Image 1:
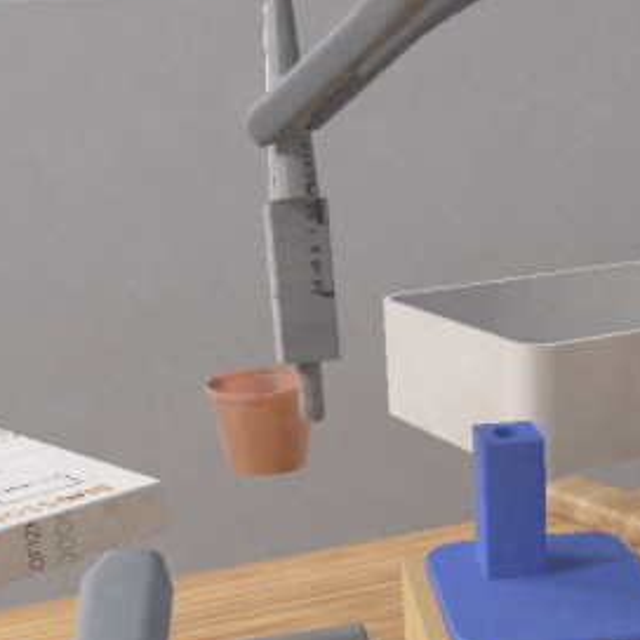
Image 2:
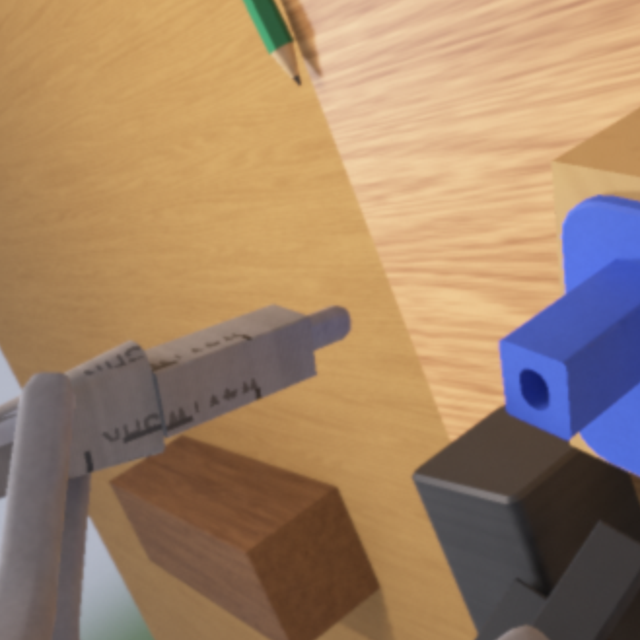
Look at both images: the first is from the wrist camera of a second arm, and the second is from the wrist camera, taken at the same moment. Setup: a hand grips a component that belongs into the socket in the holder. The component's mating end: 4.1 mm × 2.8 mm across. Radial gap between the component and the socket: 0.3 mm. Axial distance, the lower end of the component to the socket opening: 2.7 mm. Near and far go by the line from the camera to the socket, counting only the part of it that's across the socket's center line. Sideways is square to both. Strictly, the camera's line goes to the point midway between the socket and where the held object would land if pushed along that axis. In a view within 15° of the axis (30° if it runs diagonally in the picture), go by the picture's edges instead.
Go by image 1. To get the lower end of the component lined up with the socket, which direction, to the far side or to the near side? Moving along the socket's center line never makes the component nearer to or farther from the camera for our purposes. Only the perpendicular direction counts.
far side

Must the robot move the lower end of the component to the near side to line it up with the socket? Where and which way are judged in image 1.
no

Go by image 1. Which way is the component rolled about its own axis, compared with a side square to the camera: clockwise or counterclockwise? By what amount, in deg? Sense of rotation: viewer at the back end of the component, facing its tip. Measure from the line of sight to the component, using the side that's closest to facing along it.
Can't tell exactly from this view: somewhere between 19° clockwise and 13° counterclockwise. A closer look or another angle would help.

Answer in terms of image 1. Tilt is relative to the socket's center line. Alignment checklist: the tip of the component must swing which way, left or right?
left

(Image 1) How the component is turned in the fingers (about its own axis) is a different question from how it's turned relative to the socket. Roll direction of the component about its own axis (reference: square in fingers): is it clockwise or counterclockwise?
counterclockwise

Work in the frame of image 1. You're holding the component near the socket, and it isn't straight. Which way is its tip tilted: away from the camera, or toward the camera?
toward

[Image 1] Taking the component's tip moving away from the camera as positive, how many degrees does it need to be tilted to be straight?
11°
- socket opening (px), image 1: (507, 432)
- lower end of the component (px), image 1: (313, 421)
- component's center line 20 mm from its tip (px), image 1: (298, 249)
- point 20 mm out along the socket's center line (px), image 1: (505, 266)
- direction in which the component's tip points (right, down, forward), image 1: [0.06, 0.98, 0.21]
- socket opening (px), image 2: (534, 389)
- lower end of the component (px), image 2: (344, 319)
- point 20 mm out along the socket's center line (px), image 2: (379, 507)
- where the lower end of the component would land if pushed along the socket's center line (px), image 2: (362, 308)
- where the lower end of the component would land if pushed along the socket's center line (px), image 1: (314, 442)
